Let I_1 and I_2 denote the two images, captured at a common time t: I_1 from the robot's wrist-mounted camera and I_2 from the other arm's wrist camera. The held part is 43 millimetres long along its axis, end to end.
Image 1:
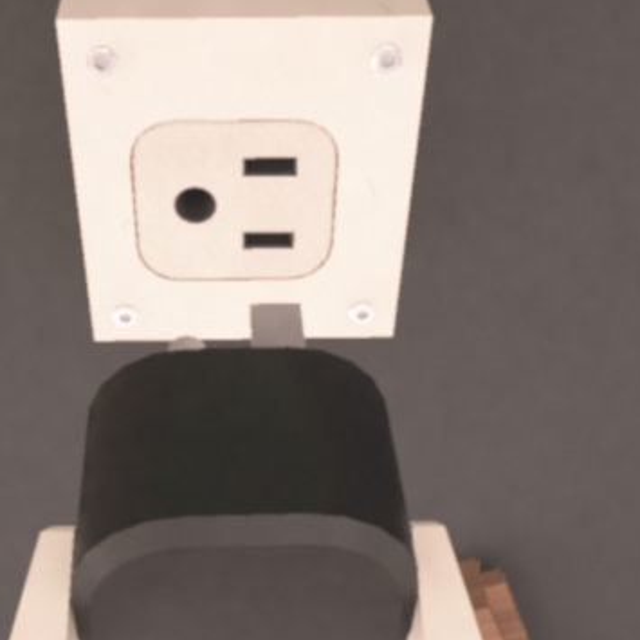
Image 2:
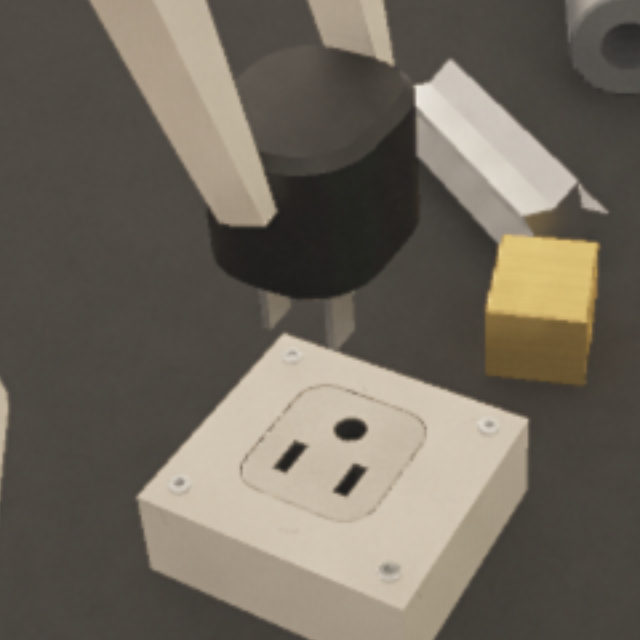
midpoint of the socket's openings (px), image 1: (234, 205)
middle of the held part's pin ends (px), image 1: (233, 346)
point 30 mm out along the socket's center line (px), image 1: (239, 332)
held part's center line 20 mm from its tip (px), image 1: (238, 459)
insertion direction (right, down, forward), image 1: [-0.02, -0.69, 0.73]
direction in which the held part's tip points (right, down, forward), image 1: [-0.03, -0.69, 0.72]
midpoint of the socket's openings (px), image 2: (334, 449)
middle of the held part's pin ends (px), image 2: (324, 311)
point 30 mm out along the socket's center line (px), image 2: (324, 326)
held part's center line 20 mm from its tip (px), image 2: (316, 219)
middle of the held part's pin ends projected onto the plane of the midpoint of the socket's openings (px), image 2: (335, 446)
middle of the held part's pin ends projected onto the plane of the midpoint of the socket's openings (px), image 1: (229, 206)

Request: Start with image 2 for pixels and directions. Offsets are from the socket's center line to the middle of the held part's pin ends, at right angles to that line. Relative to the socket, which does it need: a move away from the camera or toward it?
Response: toward

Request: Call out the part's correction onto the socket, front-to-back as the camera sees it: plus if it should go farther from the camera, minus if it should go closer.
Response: -1 mm

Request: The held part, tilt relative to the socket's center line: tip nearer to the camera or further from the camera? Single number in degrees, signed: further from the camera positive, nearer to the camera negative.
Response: 0.5

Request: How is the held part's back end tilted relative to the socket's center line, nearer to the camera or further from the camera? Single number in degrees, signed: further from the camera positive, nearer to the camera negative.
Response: -0.5

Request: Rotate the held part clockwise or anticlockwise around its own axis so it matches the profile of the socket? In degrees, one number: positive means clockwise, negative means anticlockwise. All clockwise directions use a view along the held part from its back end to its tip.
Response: 0.0

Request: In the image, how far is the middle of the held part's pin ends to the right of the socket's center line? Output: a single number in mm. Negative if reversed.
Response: 0

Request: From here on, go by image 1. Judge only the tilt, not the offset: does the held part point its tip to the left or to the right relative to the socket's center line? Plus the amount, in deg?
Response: 0.6° left

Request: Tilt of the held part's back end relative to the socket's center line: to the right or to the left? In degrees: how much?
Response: 0.6° right
